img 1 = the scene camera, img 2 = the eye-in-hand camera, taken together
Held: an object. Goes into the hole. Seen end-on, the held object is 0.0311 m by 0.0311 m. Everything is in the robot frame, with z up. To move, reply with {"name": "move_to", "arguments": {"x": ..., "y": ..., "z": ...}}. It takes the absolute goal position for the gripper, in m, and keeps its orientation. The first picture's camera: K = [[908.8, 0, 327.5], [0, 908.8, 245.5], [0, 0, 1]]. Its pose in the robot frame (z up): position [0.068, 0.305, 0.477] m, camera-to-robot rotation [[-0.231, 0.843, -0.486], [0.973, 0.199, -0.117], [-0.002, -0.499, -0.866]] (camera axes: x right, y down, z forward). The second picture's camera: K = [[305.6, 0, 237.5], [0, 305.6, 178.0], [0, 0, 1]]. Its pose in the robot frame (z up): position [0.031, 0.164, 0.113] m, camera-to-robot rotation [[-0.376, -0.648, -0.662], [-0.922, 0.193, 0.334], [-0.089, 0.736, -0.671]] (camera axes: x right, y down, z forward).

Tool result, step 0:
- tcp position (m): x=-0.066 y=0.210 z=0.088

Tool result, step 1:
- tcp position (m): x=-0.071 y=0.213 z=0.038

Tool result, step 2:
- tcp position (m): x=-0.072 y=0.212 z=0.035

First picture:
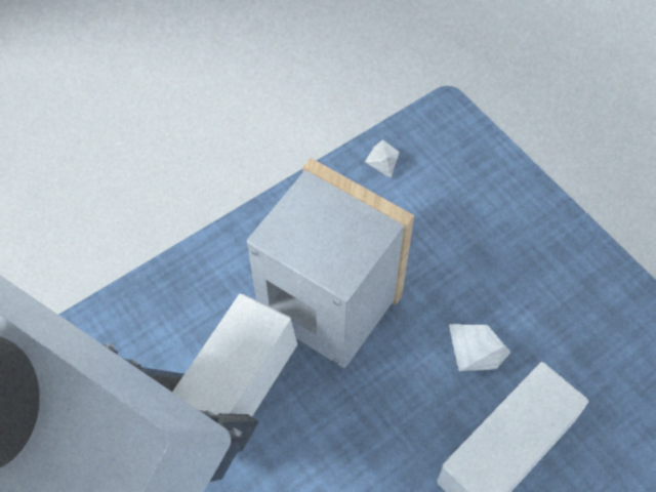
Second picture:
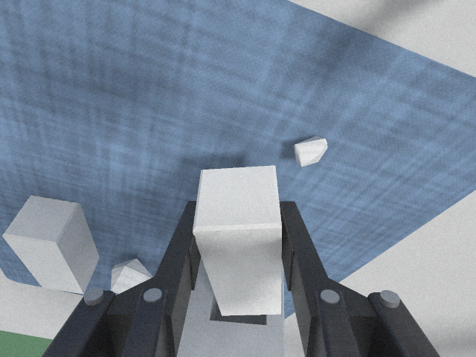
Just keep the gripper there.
{"name": "move_to", "arguments": {"x": -0.072, "y": 0.212, "z": 0.035}}
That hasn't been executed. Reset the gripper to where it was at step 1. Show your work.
Now at x=-0.072 y=0.212 z=0.035
Move by x=0.001 y=0.001 z=0.003
x: -0.072 + 0.001 = -0.071
y: 0.212 + 0.001 = 0.213
z: 0.035 + 0.003 = 0.038
=> {"name": "move_to", "arguments": {"x": -0.071, "y": 0.213, "z": 0.038}}
